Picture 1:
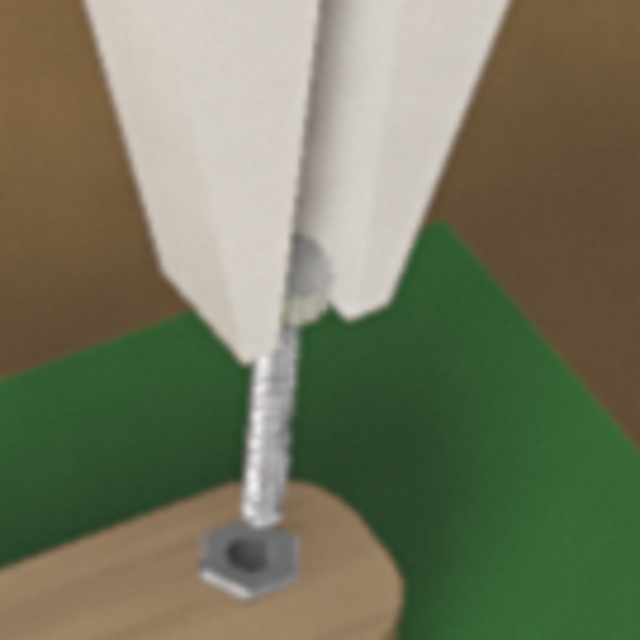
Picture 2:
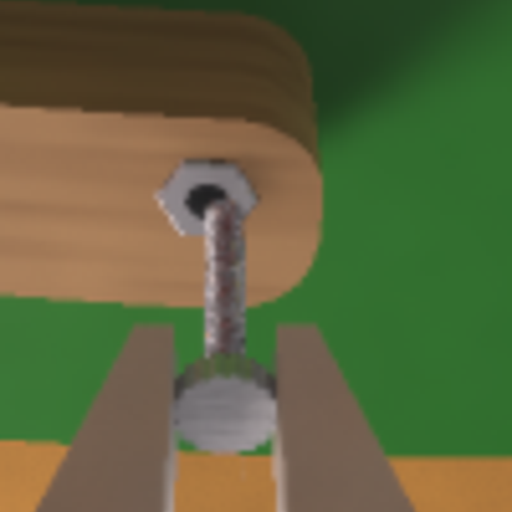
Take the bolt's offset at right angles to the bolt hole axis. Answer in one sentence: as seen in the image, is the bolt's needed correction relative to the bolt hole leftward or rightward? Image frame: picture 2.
Its needed correction is leftward.

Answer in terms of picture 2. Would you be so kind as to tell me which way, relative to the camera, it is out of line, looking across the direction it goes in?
Toward the camera

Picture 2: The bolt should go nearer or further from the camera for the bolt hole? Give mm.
Further, 1.2 mm.
